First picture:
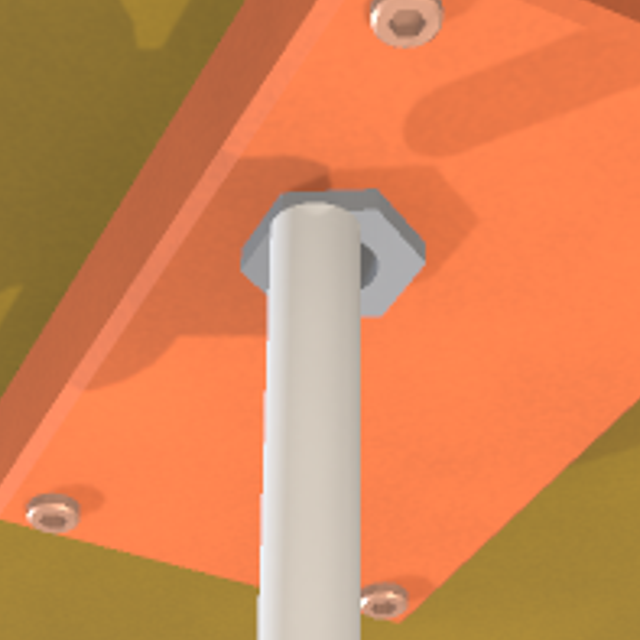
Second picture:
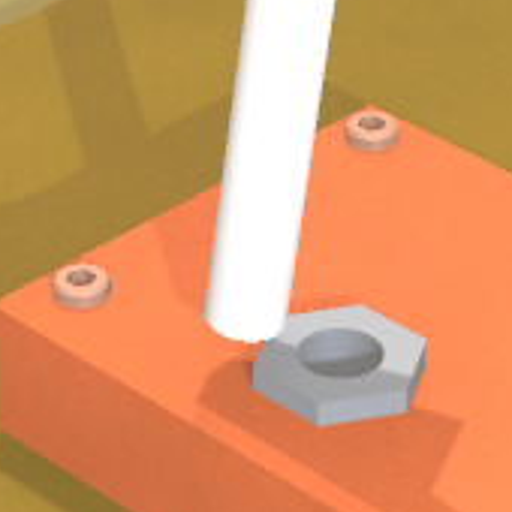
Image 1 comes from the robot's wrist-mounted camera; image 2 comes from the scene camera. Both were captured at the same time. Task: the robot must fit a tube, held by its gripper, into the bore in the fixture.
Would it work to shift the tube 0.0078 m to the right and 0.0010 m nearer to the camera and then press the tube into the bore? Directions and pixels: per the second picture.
Not yet. Swing the tube's rear end 7° to the left and 3° further from the camera, pivoting on its tip. Then make that move, and push it straight in.
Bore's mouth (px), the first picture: (333, 266)
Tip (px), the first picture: (315, 229)
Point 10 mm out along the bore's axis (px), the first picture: (335, 364)
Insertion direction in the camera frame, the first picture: [0.00, -0.77, 0.63]
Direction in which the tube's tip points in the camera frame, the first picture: [0.02, -0.85, 0.52]
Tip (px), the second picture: (245, 315)
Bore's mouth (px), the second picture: (340, 353)
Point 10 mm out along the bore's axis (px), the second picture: (340, 251)
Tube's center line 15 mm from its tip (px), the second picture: (266, 168)
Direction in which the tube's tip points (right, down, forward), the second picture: [-0.09, 0.83, 0.55]
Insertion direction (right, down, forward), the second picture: [0.03, 0.87, 0.50]
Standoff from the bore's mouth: 0.0030 m
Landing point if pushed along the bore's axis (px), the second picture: (245, 346)
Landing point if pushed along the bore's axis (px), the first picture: (315, 200)
